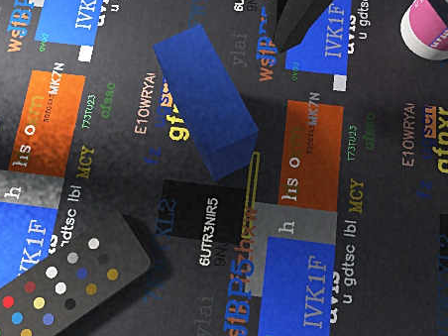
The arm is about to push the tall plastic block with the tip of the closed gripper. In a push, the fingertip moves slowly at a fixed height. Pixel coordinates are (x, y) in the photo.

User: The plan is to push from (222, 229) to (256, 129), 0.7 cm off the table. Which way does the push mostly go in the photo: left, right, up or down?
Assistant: up

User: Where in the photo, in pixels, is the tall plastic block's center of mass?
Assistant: (208, 113)

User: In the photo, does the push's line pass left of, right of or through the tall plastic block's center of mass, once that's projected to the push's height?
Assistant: Right of it

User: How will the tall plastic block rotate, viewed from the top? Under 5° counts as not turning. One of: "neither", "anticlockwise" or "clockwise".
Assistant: anticlockwise
